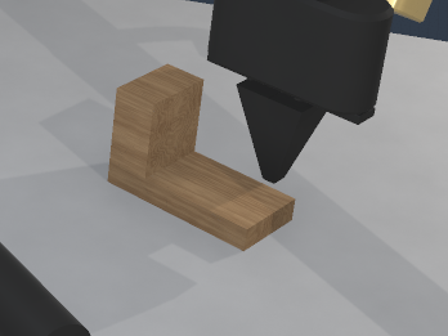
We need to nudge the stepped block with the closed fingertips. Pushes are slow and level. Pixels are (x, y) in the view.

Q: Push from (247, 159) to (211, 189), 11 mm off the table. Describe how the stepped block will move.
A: It slides, and turns clockwise by about 30° (seen from above).
